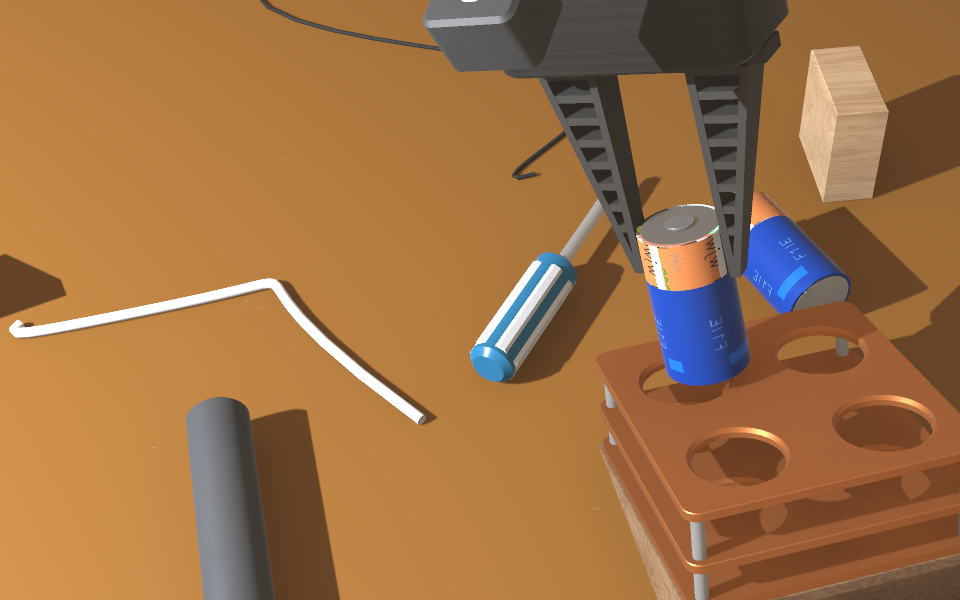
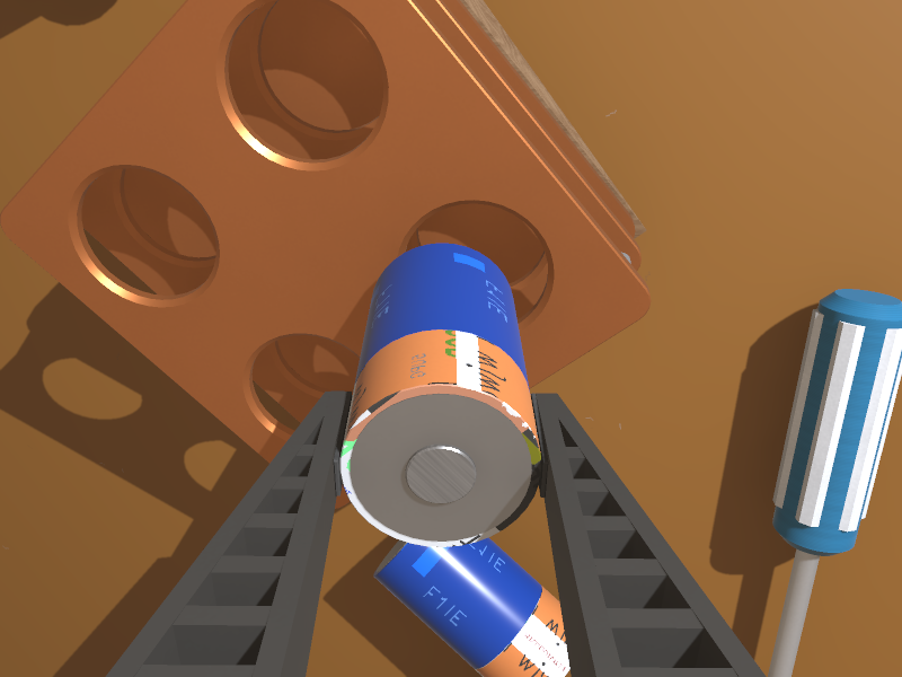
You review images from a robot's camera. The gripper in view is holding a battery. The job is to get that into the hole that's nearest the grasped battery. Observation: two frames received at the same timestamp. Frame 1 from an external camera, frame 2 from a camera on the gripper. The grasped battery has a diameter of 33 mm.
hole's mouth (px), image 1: [685, 379]
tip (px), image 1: [708, 362]
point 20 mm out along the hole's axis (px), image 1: [683, 334]
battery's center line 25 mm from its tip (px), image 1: [696, 307]
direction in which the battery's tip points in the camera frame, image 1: [0.24, 0.85, 0.46]
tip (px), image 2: [442, 309]
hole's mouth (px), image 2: [474, 275]
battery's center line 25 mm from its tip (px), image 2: [441, 362]
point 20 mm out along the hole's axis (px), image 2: [466, 317]
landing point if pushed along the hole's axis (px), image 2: [444, 299]
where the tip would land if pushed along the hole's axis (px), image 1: [708, 373]

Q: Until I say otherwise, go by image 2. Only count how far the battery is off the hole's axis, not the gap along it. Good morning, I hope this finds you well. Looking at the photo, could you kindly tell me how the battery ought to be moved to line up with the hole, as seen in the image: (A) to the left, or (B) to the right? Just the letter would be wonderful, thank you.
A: B

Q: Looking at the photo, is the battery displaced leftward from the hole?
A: Yes

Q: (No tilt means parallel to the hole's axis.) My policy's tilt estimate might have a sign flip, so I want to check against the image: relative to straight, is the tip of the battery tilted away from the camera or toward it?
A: The tip is tilted away from the camera.

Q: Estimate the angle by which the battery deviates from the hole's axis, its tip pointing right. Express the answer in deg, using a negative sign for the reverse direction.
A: -6

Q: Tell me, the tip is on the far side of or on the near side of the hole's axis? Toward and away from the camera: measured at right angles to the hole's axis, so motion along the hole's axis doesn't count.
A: far side

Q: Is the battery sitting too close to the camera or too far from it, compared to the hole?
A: Too far

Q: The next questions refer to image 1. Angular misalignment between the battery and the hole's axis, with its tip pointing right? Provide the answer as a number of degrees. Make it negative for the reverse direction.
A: 7

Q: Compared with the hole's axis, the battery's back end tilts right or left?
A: left
